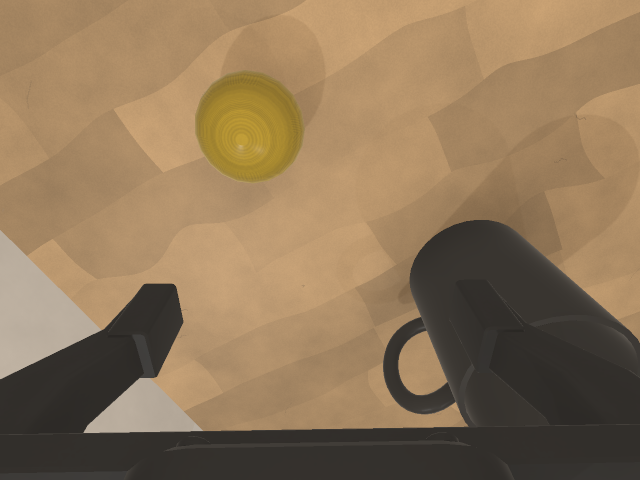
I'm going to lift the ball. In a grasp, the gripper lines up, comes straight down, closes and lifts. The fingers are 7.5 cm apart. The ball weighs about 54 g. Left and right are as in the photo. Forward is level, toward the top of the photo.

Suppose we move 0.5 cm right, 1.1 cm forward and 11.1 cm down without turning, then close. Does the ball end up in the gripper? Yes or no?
No

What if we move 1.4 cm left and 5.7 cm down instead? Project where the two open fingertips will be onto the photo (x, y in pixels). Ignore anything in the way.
(189, 221) and (371, 219)

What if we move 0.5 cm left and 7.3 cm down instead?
(219, 207) and (386, 205)

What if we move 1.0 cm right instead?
(217, 303) and (487, 300)

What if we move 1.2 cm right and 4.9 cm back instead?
(240, 423) and (463, 419)

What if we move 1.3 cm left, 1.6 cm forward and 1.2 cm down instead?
(139, 233) and (402, 230)

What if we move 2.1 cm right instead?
(256, 303) and (526, 299)

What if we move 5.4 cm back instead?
(206, 434) and (426, 430)

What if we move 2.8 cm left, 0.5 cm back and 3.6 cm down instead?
(136, 256) and (340, 254)
